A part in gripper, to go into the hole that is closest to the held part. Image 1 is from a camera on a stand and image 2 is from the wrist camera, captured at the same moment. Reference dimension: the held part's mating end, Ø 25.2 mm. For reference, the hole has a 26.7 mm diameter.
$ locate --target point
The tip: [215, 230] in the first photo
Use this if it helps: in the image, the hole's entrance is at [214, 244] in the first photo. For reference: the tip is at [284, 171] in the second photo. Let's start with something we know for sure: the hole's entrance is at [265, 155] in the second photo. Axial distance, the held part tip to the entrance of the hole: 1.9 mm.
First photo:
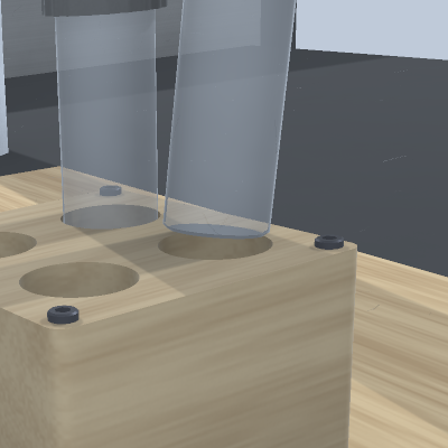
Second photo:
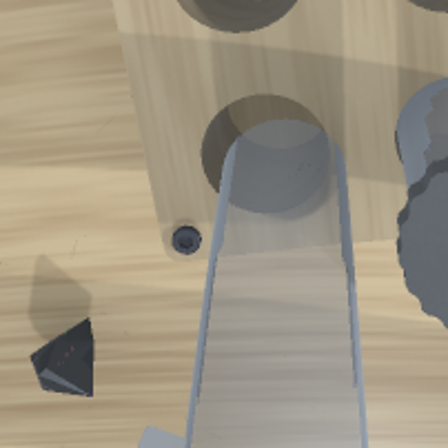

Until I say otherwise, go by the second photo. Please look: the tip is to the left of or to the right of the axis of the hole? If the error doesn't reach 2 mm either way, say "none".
right
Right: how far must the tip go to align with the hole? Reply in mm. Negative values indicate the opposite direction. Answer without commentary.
-5
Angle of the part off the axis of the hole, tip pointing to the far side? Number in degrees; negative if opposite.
-8
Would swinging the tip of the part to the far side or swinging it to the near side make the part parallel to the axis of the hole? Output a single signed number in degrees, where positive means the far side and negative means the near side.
+8
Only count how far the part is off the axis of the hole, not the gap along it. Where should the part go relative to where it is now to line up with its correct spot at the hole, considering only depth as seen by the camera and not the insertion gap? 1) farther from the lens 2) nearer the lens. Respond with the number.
2
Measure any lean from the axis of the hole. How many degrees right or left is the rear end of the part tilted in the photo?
4° right.
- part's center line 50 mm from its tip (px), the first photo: [237, 16]
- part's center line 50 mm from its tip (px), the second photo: [279, 309]
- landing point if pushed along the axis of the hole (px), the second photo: [285, 169]
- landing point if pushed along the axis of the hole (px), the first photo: [215, 238]
